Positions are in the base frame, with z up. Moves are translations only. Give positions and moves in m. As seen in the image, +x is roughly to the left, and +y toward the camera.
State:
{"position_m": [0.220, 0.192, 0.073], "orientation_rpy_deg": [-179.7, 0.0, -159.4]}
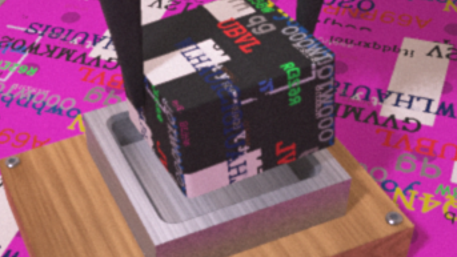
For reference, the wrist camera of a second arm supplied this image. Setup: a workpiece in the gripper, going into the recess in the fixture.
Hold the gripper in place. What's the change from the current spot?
[0.000, 0.000, 0.000]
